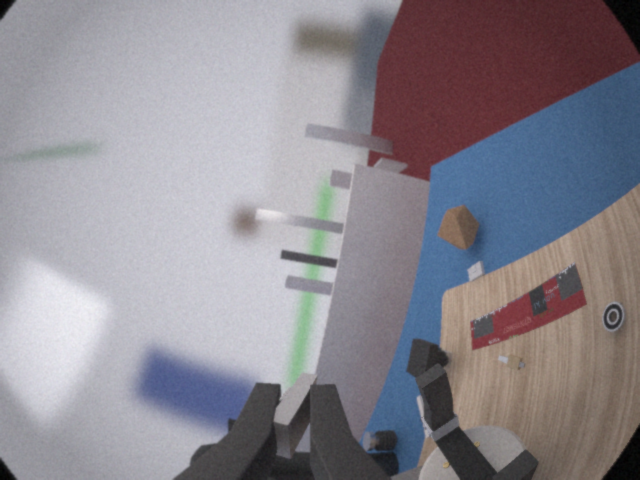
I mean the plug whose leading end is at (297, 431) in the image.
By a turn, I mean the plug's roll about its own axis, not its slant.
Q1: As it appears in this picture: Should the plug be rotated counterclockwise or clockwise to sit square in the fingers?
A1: counterclockwise

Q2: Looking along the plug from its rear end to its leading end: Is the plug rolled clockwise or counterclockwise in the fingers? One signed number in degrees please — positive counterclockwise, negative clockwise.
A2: -18

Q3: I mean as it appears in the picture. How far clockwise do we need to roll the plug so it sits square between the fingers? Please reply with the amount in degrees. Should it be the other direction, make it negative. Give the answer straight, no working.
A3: -18
